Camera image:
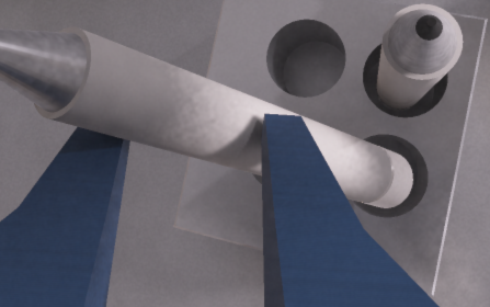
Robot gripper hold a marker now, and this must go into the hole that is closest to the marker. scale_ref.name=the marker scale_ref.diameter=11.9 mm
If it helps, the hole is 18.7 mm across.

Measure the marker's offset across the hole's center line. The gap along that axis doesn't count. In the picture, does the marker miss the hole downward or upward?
It misses downward in the picture.
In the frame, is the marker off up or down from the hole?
down
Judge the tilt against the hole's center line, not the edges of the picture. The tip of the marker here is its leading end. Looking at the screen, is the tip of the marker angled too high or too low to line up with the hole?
Too low
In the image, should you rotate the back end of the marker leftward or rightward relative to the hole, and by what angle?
Rightward, 29°
